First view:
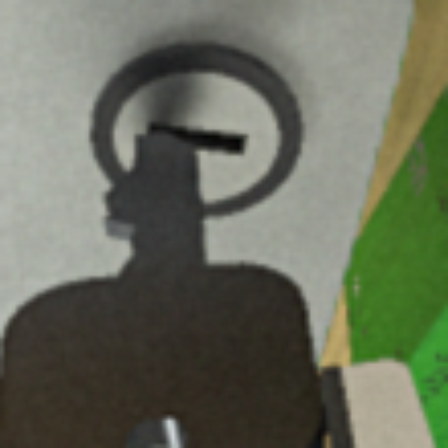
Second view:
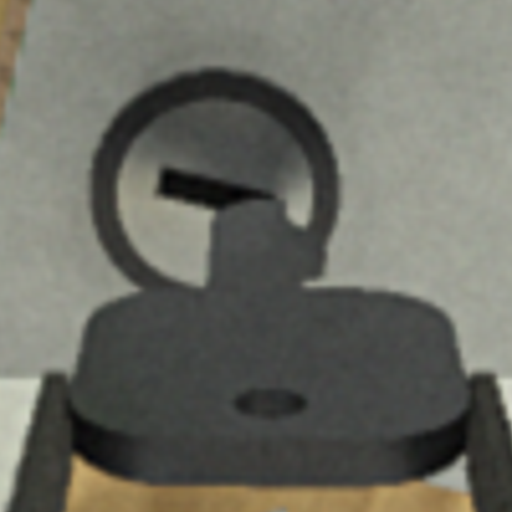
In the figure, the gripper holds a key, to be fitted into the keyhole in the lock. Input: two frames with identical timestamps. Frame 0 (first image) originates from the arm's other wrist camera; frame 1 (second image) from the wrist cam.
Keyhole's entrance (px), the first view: (196, 139)
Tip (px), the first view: (150, 142)
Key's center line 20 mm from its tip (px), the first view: (154, 295)
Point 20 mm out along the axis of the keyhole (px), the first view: (193, 298)
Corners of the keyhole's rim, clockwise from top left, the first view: (148, 122), (248, 134), (243, 155), (145, 143)
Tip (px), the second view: (269, 211)
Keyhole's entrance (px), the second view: (215, 194)
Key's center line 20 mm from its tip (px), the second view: (269, 315)
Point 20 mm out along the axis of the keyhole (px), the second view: (226, 285)
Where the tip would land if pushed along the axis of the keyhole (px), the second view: (268, 207)
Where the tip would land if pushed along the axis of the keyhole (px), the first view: (150, 133)
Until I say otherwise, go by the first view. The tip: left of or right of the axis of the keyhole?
Left
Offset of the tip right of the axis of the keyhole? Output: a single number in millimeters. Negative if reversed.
-3.9
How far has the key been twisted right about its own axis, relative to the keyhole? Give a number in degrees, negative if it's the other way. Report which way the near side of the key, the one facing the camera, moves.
-16
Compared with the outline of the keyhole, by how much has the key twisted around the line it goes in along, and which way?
Anticlockwise, 16°.
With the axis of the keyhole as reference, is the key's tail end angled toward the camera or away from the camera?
Toward
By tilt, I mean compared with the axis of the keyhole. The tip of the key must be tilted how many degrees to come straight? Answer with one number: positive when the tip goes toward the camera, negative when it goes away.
+2°
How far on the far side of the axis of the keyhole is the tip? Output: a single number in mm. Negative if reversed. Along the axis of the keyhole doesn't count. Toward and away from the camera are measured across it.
-0.3
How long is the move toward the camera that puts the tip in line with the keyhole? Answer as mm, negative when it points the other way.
-0.3
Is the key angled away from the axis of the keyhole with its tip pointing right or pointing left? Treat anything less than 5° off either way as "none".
none
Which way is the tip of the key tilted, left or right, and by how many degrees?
Left, 3 degrees
